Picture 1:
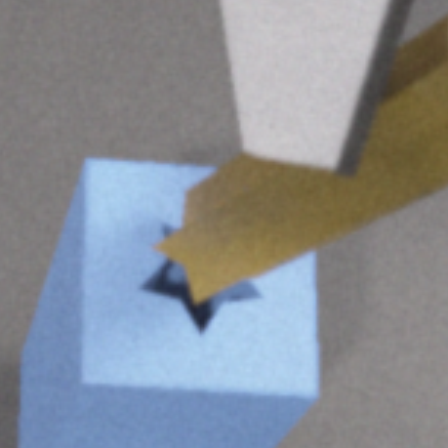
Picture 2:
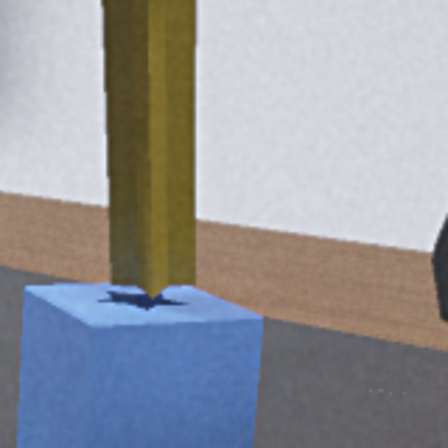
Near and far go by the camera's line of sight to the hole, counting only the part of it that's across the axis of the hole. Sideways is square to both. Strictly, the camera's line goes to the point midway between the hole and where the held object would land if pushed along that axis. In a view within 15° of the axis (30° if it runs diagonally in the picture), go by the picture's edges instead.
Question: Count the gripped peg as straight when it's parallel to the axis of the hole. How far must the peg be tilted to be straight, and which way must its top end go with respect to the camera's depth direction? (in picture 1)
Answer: 5 degrees, top end away from the camera
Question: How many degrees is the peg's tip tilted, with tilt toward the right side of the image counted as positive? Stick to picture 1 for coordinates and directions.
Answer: -13°
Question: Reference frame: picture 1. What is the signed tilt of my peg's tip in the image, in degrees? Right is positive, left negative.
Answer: -13°
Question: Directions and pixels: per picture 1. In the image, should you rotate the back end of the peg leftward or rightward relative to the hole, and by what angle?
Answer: Leftward, 13°
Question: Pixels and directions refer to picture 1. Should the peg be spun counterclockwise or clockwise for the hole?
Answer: Counterclockwise
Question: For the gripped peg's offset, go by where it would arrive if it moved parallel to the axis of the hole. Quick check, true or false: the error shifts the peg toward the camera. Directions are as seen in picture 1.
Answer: False
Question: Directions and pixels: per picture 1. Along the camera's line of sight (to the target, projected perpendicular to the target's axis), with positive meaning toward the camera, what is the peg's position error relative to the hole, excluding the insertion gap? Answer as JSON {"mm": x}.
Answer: {"mm": -1.6}
